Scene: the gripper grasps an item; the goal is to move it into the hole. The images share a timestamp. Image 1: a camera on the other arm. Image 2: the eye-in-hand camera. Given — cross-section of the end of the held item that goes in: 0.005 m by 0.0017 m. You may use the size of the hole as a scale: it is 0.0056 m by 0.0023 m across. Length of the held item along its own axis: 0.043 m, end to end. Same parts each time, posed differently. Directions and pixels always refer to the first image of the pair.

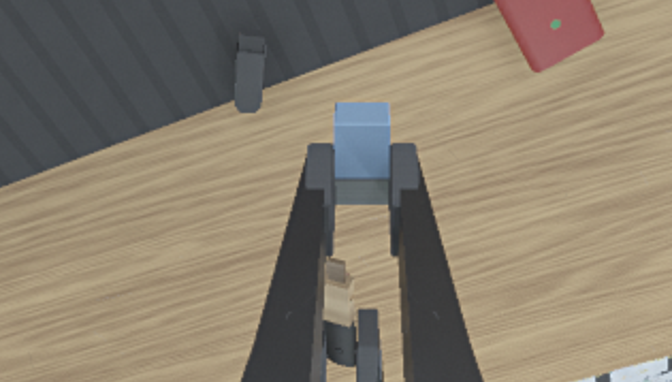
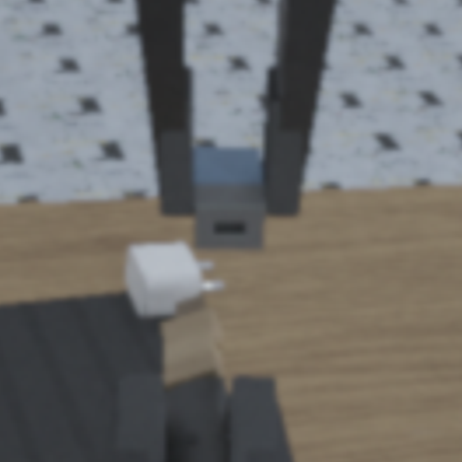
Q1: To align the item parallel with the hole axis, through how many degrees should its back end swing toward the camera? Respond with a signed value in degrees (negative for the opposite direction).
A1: +1
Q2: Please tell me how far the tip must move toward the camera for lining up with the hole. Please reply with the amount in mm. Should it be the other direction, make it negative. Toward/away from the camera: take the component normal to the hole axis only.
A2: +0.2

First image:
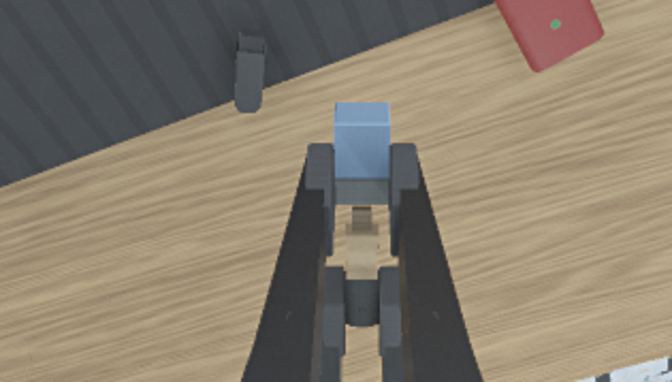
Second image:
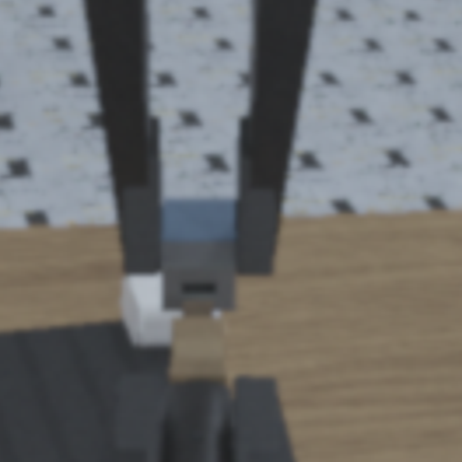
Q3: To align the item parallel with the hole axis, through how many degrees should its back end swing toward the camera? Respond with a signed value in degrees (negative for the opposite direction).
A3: 0
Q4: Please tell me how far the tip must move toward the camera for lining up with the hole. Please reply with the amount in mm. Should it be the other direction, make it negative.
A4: 0.0

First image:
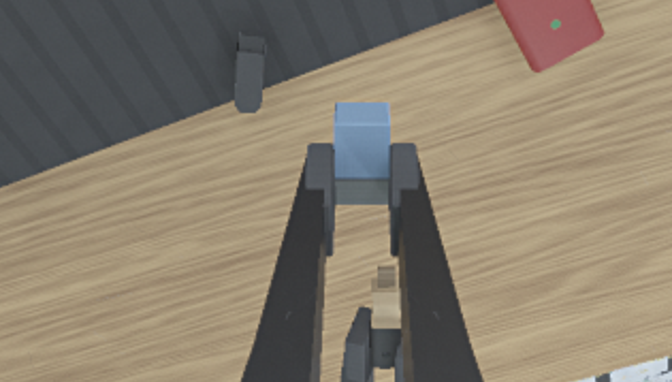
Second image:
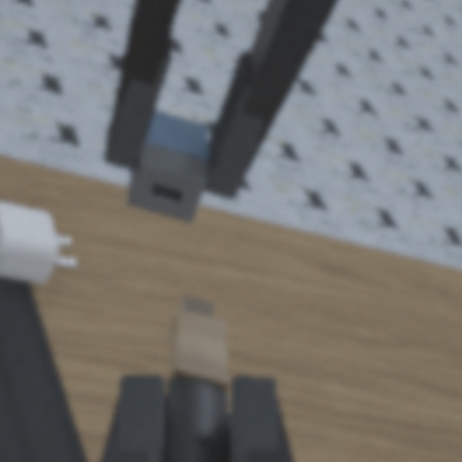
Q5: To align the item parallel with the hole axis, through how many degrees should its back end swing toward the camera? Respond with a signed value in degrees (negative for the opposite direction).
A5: +1
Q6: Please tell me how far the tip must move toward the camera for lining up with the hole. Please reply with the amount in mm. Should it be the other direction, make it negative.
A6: +2.8

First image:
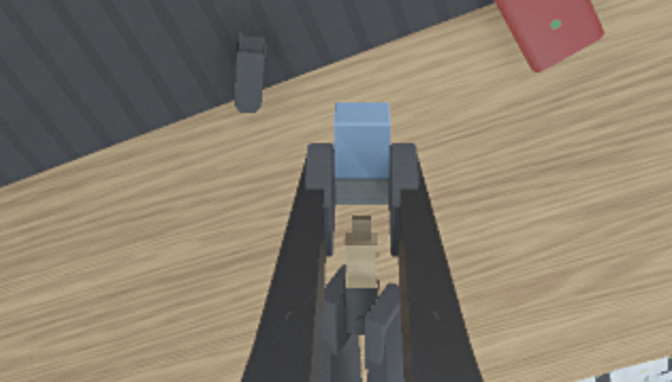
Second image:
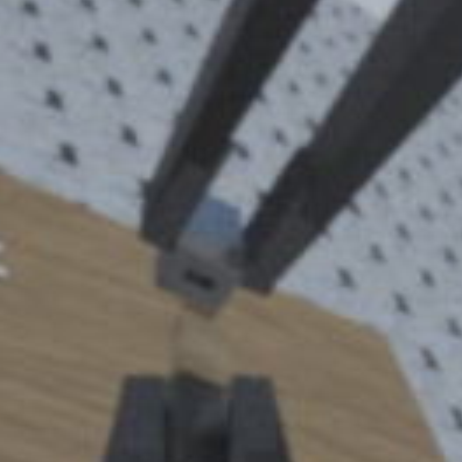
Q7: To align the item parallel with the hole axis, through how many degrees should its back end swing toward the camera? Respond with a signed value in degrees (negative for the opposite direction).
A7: 0
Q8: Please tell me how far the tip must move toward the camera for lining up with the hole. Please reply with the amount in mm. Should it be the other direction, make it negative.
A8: -0.2

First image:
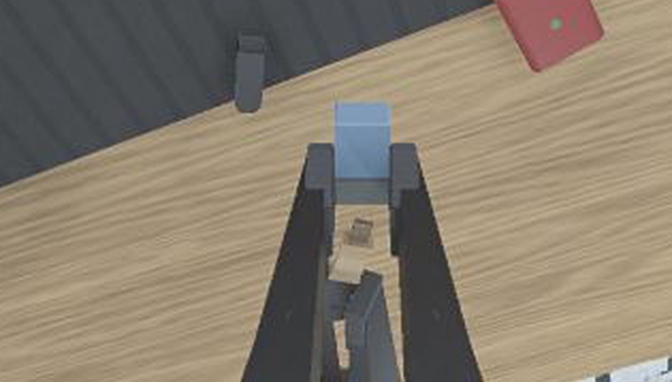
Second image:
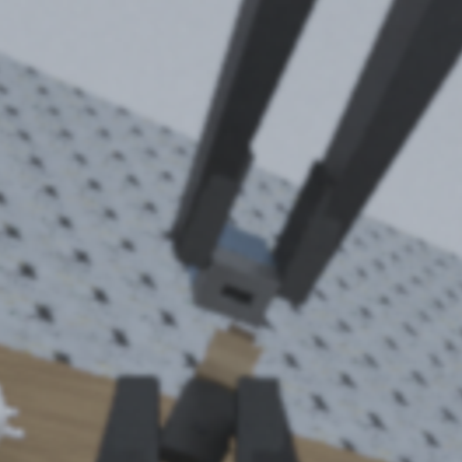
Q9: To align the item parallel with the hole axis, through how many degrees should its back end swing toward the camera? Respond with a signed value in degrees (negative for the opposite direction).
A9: +7
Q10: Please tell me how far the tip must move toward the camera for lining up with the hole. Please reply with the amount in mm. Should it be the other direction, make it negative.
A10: +1.7
